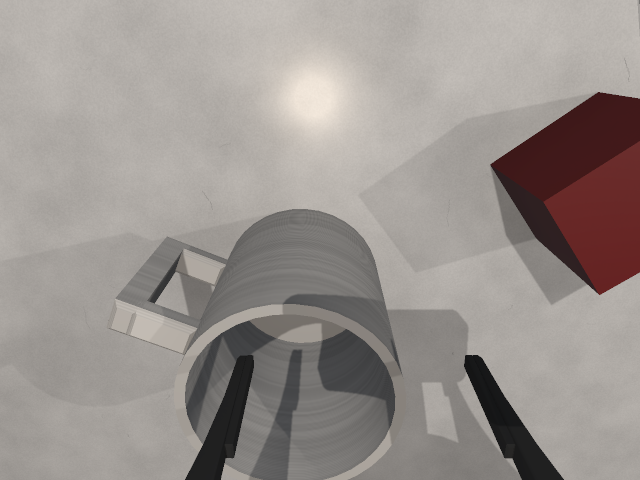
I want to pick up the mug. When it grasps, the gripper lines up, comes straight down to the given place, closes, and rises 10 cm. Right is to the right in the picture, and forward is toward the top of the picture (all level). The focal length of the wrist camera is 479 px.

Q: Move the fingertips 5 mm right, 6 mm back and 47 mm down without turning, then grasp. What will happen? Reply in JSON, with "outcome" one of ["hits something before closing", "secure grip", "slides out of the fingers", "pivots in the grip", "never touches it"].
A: {"outcome": "secure grip"}
